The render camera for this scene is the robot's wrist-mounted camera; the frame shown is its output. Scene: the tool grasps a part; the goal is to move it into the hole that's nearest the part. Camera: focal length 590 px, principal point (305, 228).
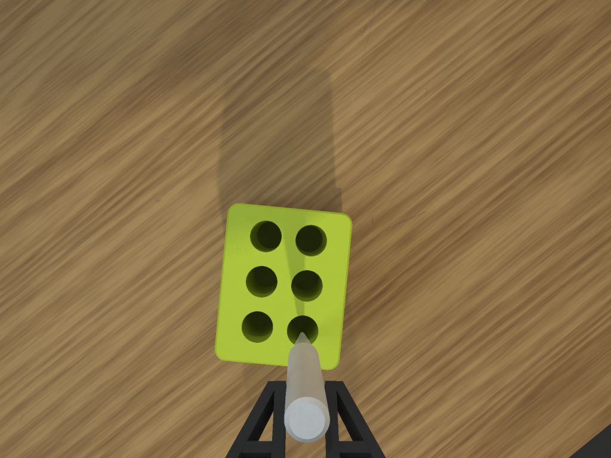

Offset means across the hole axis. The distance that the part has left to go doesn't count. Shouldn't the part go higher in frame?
Yes
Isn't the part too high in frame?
No
